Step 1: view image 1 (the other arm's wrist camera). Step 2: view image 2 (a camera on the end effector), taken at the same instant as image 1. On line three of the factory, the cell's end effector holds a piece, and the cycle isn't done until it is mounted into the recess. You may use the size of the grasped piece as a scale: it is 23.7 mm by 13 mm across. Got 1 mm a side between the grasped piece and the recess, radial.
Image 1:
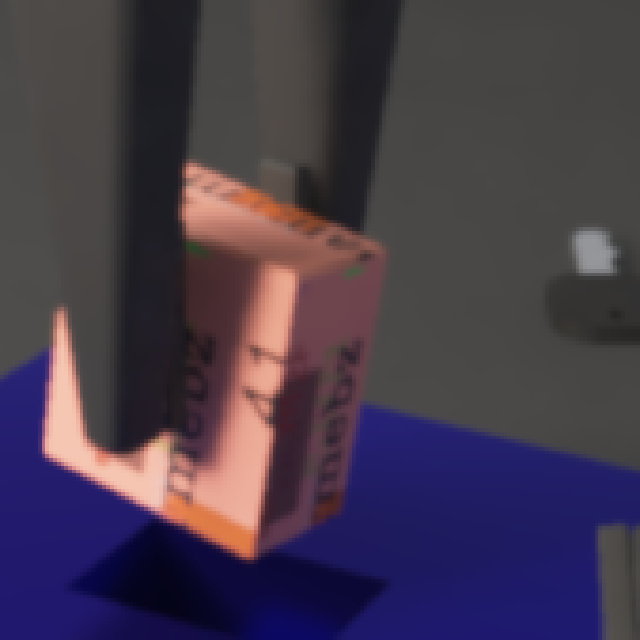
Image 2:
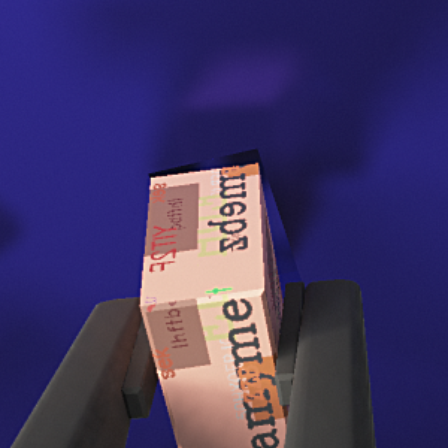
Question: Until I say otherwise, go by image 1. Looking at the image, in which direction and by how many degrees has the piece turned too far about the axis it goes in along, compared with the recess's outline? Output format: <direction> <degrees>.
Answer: clockwise 8

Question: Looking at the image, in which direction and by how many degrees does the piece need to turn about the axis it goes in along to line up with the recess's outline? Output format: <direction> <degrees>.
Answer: counterclockwise 8

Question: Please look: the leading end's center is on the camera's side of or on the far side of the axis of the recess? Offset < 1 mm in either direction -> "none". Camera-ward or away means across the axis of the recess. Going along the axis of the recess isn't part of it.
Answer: Far side

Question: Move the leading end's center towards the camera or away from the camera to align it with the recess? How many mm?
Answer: Towards, 3 mm

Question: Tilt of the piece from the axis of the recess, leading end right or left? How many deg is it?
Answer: Left, 9 degrees

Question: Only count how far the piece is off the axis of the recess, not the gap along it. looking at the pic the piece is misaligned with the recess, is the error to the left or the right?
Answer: to the left

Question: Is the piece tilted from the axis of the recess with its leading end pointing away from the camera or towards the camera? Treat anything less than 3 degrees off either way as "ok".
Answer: ok
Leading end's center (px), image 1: (192, 487)
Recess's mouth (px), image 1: (230, 585)
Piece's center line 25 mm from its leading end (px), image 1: (229, 231)
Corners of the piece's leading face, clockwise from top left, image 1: (52, 458), (141, 423), (331, 516), (249, 558)
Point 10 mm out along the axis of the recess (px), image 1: (228, 489)
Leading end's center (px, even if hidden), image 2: (221, 247)
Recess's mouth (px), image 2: (232, 244)
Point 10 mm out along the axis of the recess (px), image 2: (224, 282)
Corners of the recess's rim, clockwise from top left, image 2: (148, 173), (257, 148), (311, 311), (209, 333)
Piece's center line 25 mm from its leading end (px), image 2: (221, 375)
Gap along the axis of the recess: 9 mm
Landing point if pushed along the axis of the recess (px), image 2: (229, 216)
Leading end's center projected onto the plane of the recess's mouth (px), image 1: (195, 569)

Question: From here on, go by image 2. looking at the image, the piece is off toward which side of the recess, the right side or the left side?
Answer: the left side

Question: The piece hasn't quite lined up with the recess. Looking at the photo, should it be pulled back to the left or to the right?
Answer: It should be pulled back to the right.

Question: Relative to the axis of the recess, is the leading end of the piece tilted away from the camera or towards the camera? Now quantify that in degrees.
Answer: Towards, 4 degrees

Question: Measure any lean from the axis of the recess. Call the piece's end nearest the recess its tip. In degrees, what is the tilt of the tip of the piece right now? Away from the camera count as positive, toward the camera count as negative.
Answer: -4°
